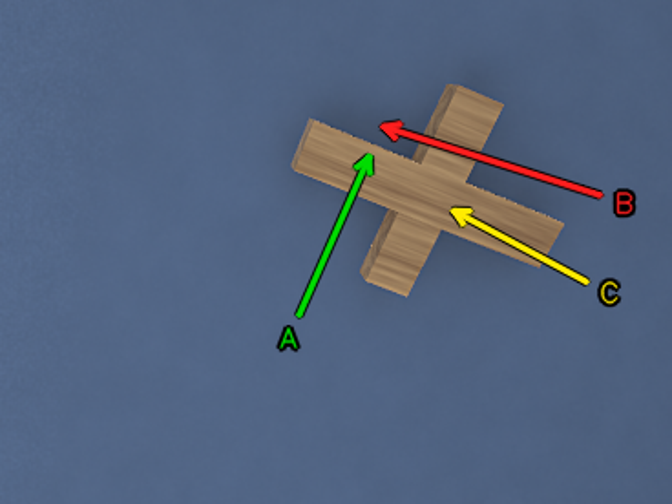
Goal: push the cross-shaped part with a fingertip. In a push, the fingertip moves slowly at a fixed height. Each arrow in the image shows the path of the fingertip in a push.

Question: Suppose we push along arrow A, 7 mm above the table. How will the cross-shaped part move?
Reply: It slides, and turns clockwise by about 20° (seen from above).
